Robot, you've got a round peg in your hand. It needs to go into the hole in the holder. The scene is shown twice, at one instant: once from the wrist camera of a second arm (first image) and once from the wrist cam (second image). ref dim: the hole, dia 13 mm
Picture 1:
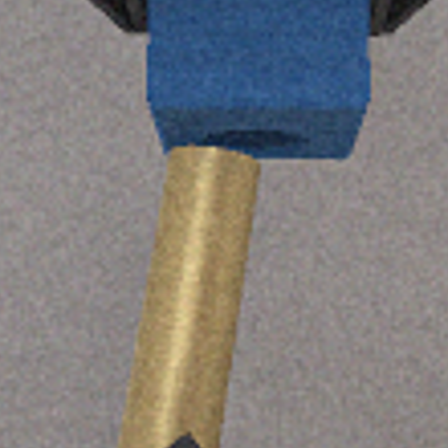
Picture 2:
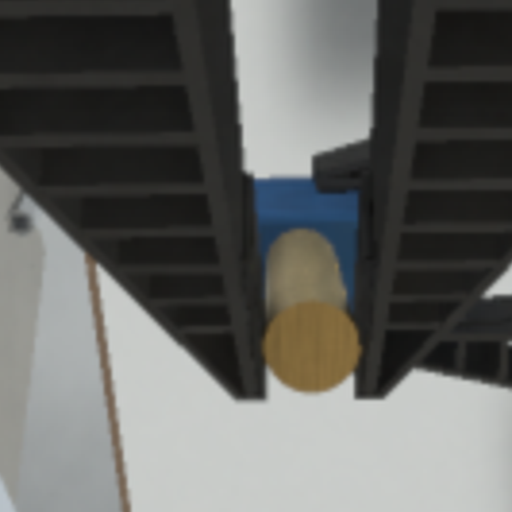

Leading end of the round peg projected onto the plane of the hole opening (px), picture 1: x=215, y=140
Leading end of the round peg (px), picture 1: x=215, y=159
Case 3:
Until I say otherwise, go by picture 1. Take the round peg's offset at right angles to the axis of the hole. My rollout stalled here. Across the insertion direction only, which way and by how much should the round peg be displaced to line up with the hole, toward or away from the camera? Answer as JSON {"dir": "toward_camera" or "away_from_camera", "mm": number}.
{"dir": "away_from_camera", "mm": 1.0}
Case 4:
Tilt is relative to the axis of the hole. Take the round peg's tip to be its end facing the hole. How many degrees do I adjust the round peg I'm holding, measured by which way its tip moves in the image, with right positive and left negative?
-8°
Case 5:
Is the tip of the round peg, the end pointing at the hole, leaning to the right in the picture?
Yes
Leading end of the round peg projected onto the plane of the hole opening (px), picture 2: x=301, y=259
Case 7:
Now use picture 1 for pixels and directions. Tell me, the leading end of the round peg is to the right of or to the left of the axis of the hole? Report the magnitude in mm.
Left, 5.2 mm
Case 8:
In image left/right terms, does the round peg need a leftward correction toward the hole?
No
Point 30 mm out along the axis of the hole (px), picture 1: x=253, y=379
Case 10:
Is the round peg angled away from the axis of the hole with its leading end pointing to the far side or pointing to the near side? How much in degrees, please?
Far side, 1°
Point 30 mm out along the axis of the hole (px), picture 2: x=294, y=356
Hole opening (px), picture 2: x=295, y=287
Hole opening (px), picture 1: x=255, y=143
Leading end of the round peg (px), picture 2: x=301, y=264
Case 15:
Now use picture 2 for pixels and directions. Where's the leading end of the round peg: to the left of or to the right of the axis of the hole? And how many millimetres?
Right, 1.0 mm
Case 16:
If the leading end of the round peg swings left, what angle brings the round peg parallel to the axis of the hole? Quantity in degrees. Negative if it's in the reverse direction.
-1
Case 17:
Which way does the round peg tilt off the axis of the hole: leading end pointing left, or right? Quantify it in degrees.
Left, 1°
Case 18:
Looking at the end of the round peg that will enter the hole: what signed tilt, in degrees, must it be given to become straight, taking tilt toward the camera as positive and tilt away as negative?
8°
